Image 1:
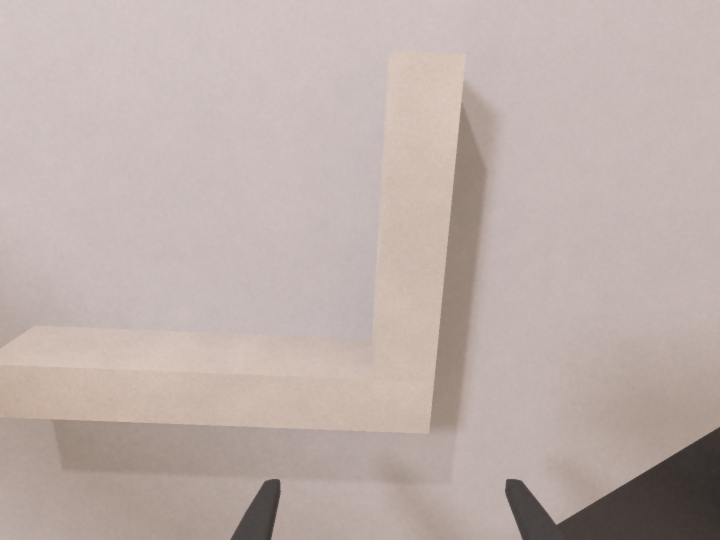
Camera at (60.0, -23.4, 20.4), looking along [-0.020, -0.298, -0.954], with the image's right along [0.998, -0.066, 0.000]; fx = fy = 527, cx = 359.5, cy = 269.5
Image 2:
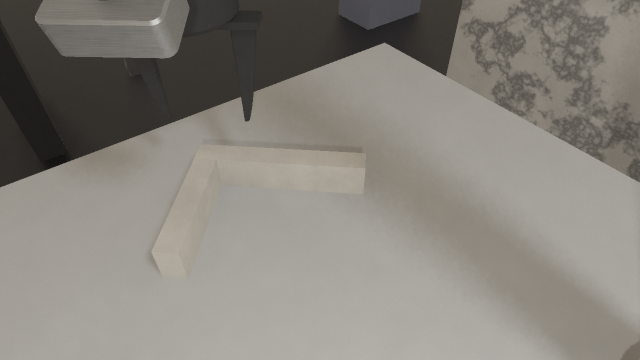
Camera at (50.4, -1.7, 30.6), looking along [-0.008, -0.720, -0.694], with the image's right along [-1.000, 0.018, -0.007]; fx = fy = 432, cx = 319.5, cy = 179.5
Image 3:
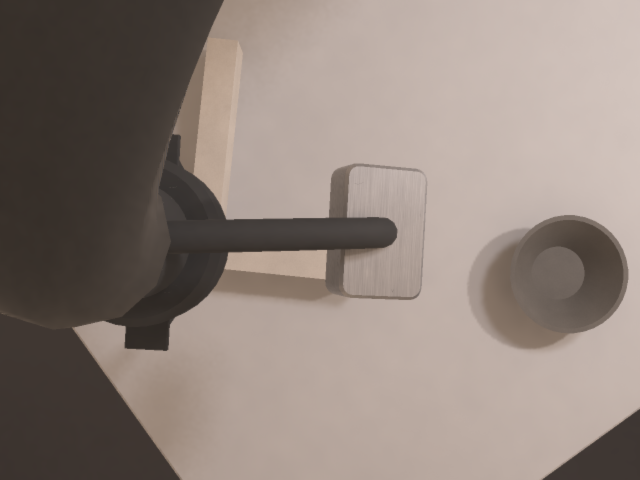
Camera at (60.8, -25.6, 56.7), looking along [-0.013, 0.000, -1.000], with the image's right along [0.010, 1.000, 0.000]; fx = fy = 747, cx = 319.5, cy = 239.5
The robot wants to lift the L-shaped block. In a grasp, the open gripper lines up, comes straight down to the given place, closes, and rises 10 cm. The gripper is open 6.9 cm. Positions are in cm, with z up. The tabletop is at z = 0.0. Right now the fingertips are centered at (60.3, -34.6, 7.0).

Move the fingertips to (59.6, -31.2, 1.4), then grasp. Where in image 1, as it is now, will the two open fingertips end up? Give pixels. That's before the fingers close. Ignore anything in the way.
(273, 314) and (451, 313)

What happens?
It's held firmly, and lifts cleanly.

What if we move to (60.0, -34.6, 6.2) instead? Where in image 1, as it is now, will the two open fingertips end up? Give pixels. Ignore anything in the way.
(276, 469) and (491, 469)

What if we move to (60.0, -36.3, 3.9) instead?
(291, 466) and (476, 466)

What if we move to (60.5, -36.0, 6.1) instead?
(297, 502) and (506, 502)

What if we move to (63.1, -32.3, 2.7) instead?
(365, 350) and (551, 350)

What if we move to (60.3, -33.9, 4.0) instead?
(290, 412) and (484, 412)

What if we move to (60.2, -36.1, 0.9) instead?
(302, 416) and (465, 416)

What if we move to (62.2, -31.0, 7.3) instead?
(334, 383) and (580, 383)
